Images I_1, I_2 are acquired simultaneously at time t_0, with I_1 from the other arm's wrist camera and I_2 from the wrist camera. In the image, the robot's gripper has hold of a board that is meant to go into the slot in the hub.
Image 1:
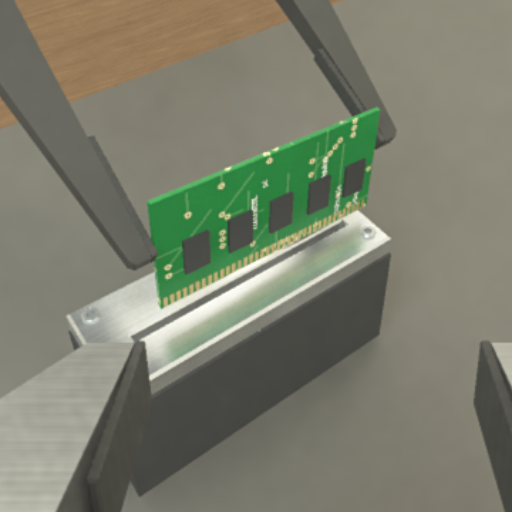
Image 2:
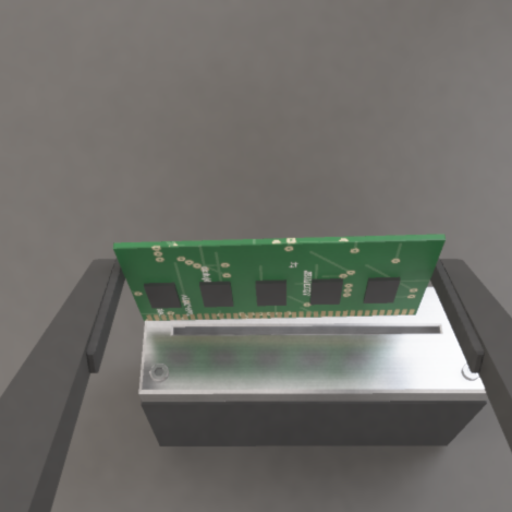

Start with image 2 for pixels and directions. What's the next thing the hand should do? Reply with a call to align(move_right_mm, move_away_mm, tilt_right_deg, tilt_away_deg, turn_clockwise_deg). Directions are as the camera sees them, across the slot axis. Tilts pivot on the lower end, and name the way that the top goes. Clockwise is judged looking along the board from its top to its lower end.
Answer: align(8.2, 0.0, 2, 0, 0)
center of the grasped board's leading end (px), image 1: (272, 251)
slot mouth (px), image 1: (248, 274)
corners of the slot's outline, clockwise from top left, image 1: (132, 333), (339, 221), (344, 225), (137, 339)
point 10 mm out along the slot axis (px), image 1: (247, 252)
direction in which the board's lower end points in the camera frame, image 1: [-0.06, 0.81, 0.58]
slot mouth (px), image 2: (306, 329)
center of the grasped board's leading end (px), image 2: (278, 316)
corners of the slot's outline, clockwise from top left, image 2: (175, 325), (437, 324), (438, 332), (175, 333)
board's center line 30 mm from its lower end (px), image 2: (277, 261)
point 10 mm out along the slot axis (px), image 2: (309, 313)
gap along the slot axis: 6.3 mm
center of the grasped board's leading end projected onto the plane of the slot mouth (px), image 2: (277, 325)
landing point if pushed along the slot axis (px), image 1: (272, 265)

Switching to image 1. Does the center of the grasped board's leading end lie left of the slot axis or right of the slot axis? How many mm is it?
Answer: right, 7.5 mm
